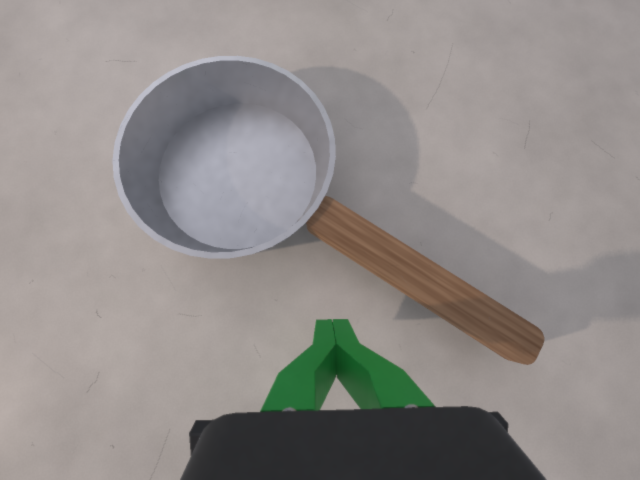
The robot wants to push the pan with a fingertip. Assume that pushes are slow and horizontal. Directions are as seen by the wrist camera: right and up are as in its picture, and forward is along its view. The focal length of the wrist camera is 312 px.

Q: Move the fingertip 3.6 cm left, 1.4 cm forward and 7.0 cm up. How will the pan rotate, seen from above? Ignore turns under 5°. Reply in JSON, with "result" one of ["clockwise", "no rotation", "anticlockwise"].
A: {"result": "no rotation"}

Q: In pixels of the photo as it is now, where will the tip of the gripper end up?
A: (268, 206)

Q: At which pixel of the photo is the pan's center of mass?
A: (252, 177)
